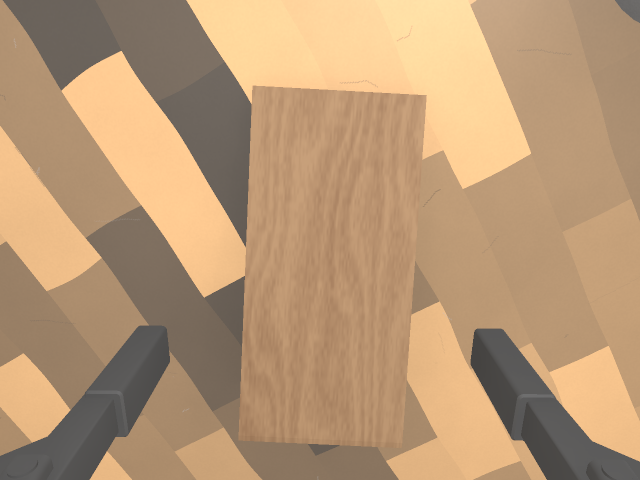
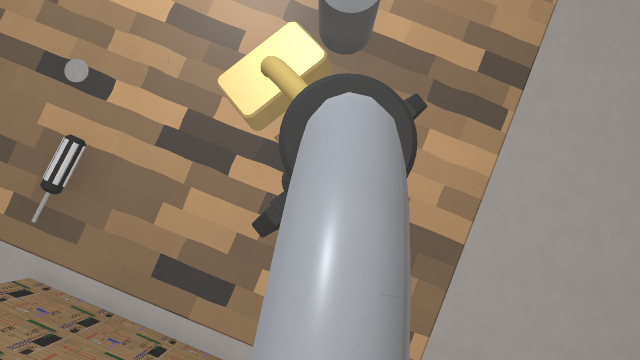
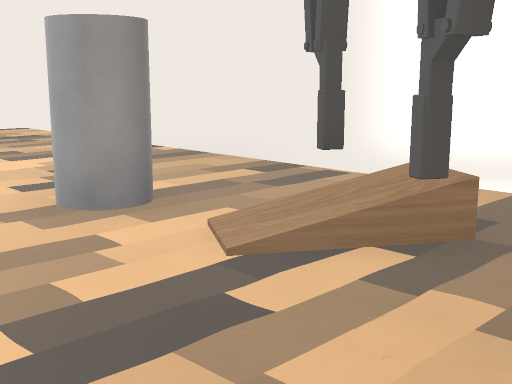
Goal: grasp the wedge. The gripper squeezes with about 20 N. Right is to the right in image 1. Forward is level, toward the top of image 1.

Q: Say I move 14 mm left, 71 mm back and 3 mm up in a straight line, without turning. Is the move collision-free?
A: Yes.
